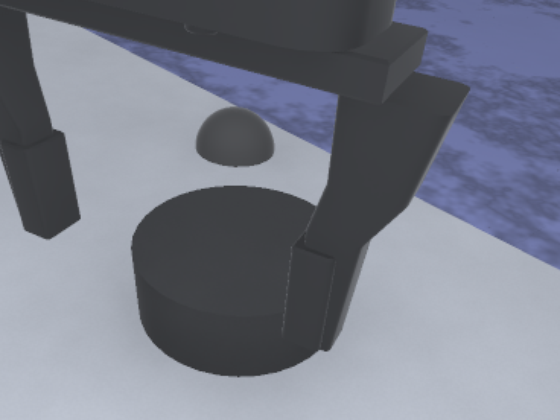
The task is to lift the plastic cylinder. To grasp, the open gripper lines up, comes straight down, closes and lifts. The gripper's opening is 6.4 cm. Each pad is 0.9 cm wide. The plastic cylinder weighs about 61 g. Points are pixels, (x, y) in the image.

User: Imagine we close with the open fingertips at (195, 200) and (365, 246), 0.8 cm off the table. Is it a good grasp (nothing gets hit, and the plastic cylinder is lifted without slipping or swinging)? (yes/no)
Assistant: no
